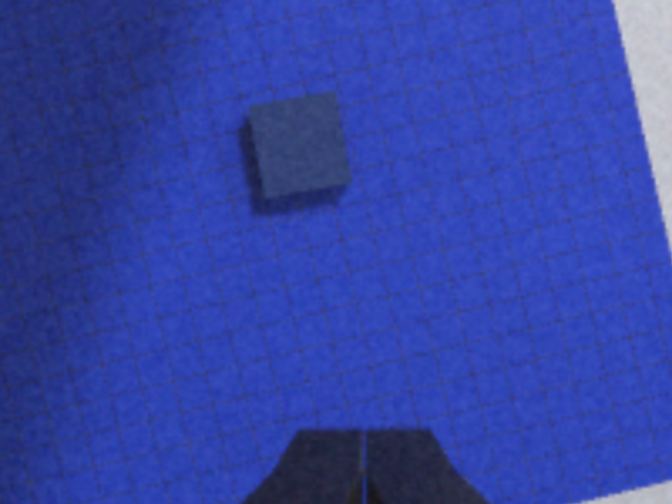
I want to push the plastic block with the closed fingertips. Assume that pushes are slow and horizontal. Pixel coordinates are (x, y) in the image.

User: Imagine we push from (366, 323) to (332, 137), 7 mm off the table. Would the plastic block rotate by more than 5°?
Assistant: Yes
